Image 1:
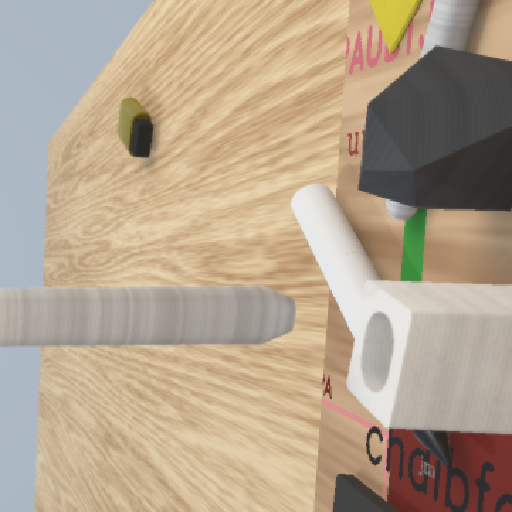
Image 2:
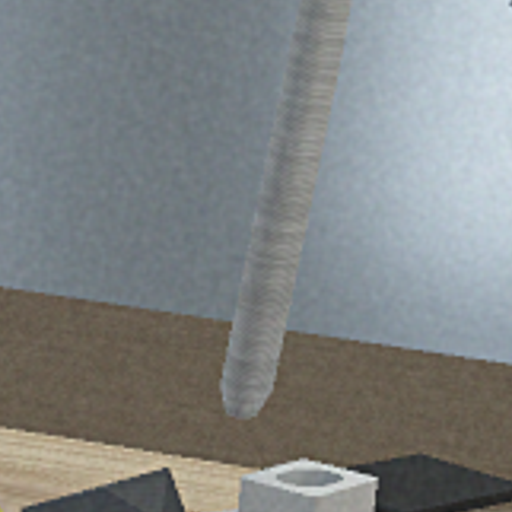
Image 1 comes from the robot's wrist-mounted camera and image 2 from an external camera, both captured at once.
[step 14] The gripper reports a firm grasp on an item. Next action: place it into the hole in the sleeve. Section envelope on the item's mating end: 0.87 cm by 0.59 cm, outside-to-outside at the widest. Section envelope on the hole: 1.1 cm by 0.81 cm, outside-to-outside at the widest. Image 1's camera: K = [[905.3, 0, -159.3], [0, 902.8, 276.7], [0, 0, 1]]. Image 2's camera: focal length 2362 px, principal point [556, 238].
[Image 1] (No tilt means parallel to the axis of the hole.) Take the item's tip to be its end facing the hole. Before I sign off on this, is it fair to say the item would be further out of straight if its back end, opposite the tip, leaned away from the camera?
No
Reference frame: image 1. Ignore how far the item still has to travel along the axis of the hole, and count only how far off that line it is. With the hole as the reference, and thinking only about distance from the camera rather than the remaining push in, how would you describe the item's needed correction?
Closer to the camera
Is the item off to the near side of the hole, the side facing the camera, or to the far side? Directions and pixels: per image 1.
far
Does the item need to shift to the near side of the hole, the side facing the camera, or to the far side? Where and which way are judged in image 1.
near
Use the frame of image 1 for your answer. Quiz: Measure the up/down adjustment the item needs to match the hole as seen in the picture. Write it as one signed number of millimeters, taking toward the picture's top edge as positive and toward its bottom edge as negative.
-4.7 mm
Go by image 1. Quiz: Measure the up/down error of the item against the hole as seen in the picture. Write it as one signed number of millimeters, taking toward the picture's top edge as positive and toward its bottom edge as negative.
+4.7 mm
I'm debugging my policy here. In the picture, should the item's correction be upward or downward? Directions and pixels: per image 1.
Downward
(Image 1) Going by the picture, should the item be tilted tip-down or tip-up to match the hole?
tip-down
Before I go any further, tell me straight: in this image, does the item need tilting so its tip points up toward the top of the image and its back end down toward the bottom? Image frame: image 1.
No
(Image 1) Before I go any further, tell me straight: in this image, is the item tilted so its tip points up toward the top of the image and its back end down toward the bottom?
Yes
